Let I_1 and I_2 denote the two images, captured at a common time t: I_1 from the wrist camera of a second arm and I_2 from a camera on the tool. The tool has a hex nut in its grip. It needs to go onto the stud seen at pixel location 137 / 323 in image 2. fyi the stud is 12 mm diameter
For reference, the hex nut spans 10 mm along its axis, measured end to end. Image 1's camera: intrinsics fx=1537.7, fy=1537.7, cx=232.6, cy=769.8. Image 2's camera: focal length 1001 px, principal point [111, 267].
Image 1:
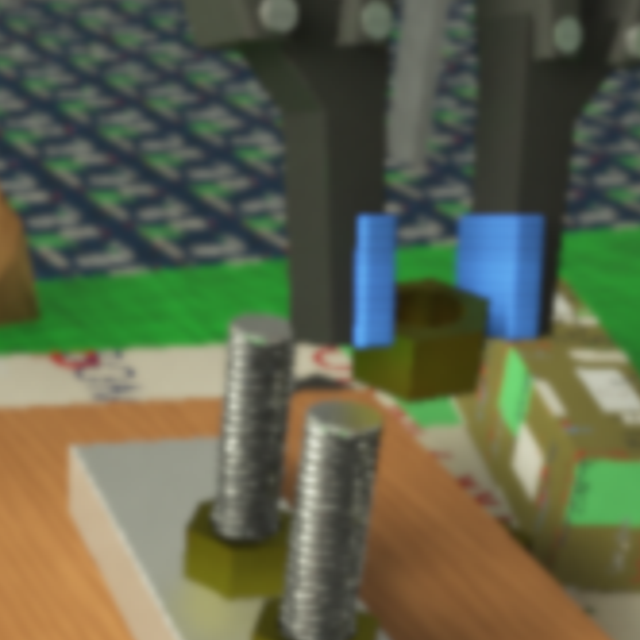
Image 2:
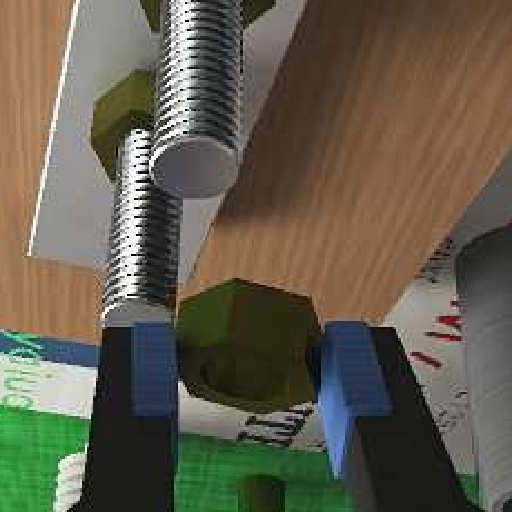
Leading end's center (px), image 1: [417, 370]
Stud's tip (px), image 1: [345, 414]
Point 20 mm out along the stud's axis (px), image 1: [363, 279]
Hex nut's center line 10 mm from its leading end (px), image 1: [423, 309]
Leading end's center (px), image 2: [253, 318]
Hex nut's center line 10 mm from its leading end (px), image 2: [244, 378]
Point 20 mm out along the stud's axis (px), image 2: [128, 439]
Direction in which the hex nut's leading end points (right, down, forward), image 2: [0.20, -0.82, 0.54]
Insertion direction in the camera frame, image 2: [0.08, -0.80, 0.59]
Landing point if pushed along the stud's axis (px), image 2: [253, 306]
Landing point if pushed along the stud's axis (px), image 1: [415, 384]
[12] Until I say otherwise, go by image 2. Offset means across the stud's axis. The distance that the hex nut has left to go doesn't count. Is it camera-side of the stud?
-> Yes.
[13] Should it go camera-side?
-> No.
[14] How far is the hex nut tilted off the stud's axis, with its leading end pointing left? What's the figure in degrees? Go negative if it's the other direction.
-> -7
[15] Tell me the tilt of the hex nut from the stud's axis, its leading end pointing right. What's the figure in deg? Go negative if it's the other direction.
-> +7
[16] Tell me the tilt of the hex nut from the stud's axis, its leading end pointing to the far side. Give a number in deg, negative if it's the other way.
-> -3
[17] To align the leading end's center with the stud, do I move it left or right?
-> Left
